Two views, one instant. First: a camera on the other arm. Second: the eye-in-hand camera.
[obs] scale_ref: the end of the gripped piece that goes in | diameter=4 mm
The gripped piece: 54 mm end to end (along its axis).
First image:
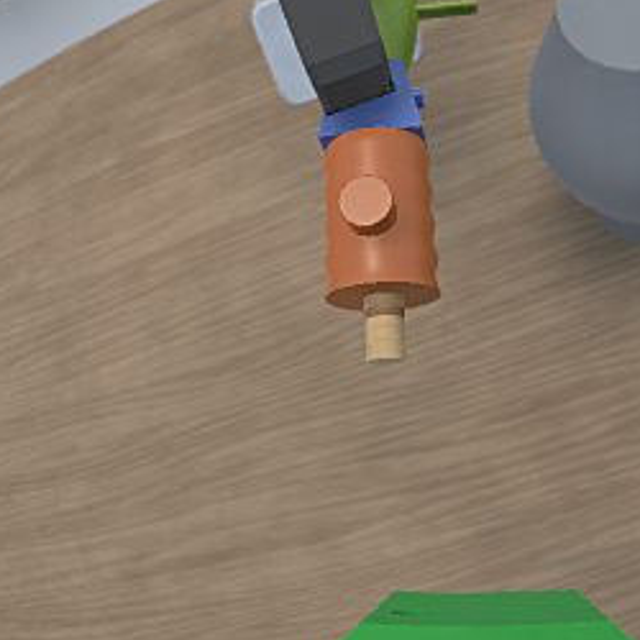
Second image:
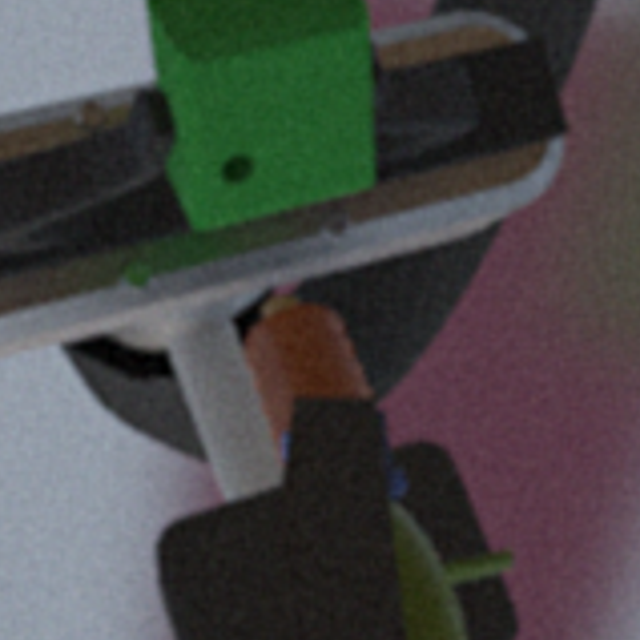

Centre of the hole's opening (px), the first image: (415,612)
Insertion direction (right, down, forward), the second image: [-0.35, -0.57, 0.74]
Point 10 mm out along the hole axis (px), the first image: (415,513)
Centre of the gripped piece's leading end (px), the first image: (386,361)
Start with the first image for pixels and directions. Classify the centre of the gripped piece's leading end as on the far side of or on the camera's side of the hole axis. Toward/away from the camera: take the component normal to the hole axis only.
Camera's side
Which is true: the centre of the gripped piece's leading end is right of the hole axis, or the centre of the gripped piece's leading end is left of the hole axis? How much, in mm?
Left, 3.0 mm
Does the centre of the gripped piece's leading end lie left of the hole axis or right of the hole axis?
Left
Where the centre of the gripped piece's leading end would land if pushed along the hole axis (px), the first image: (383,615)
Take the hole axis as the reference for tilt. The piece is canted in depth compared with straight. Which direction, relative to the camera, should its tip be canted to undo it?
Toward the camera
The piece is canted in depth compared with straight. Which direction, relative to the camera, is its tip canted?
Away from the camera
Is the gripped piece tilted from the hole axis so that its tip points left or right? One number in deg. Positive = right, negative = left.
5
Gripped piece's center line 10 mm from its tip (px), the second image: (302,365)
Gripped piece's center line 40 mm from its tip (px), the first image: (372,23)
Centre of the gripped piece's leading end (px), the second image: (280,306)
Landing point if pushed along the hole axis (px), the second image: (219,189)
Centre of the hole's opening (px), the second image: (238,169)
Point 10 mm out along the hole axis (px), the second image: (262,213)
